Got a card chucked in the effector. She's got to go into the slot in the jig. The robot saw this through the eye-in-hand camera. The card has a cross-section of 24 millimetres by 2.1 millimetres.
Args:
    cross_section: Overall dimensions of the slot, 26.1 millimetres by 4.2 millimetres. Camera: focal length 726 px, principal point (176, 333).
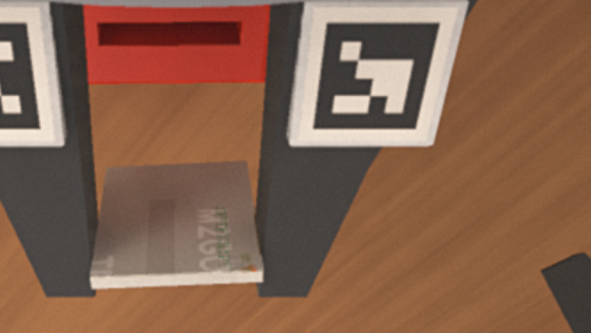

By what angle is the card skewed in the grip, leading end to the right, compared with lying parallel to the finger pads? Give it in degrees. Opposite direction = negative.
0

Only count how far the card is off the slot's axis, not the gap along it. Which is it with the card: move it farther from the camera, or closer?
Move it closer to the camera, 12 mm.

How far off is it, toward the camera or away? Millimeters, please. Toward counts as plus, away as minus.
-12 mm

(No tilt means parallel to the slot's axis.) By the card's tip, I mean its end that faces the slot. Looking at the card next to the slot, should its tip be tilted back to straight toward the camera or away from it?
Its tip should be tilted back toward the camera.

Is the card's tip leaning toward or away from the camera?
It's leaning away from the camera.

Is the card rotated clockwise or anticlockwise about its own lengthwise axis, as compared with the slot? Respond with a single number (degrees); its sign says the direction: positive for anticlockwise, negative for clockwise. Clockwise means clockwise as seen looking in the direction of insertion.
3

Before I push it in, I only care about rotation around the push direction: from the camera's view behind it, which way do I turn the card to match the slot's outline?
Clockwise

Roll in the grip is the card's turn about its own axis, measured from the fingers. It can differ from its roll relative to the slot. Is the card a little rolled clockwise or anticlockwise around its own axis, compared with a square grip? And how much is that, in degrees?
Anticlockwise, 3 degrees
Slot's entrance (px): (170, 34)
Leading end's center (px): (176, 168)
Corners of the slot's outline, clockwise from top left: (97, 23), (242, 22), (240, 44), (99, 45)
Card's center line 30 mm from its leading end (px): (176, 271)
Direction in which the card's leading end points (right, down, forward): [0.00, -0.65, 0.76]
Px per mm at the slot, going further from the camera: 5.4
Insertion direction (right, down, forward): [-0.02, -0.73, 0.68]
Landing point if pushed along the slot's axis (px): (174, 95)
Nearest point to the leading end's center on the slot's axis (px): (172, 104)
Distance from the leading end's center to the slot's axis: 12 mm
